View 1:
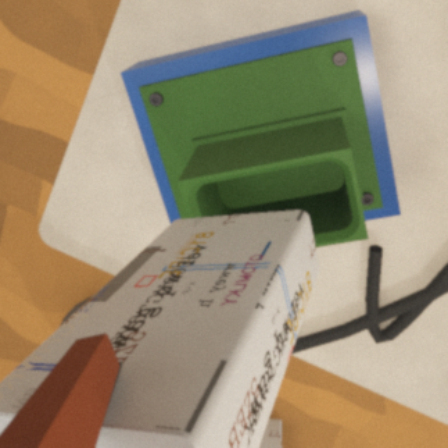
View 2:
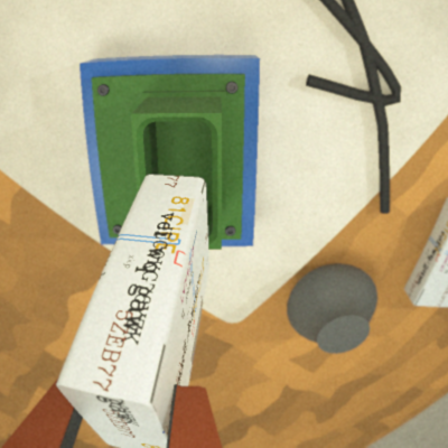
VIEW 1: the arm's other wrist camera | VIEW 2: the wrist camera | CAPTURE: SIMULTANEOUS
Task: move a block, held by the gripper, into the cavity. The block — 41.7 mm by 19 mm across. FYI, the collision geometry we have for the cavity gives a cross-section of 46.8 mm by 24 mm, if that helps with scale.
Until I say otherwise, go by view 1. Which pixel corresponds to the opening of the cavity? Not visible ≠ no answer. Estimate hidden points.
x=273, y=210

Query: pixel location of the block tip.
x=243, y=245

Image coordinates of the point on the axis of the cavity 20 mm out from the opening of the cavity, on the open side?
x=269, y=247

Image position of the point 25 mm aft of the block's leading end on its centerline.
x=206, y=298

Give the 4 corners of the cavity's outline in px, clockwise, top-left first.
x=190, y=189, x=341, y=160, x=356, y=231, x=211, y=255

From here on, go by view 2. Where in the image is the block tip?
x=179, y=227

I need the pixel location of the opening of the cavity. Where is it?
x=178, y=186

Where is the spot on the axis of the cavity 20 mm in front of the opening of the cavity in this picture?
x=172, y=212

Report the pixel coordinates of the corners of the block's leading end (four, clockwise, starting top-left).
x=143, y=173, x=205, y=177, x=209, y=271, x=159, y=266

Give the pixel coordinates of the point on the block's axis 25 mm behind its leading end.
x=162, y=285

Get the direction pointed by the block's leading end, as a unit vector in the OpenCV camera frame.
[0.10, -0.56, 0.82]

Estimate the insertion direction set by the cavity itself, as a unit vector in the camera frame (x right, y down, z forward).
[-0.01, -0.37, 0.93]

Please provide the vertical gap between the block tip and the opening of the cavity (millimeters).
15

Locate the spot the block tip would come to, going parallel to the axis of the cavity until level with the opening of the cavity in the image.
x=183, y=207

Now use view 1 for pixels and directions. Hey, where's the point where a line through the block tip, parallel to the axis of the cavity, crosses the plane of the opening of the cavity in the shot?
x=248, y=218

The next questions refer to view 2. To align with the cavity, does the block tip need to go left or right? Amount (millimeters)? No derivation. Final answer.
3 mm left

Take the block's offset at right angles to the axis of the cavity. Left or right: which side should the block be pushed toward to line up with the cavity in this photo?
left

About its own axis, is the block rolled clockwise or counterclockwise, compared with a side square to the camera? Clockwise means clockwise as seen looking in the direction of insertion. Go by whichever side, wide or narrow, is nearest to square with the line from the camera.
Counterclockwise

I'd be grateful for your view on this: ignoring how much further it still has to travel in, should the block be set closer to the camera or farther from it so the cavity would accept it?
closer

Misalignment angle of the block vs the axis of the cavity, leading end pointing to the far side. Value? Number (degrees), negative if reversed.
-13

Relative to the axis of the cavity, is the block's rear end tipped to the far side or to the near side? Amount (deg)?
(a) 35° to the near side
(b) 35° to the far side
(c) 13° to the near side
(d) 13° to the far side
d

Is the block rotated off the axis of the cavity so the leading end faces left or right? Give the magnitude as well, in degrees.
3° right

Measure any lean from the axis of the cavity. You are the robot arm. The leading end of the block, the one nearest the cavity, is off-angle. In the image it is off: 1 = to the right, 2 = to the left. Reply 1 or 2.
1
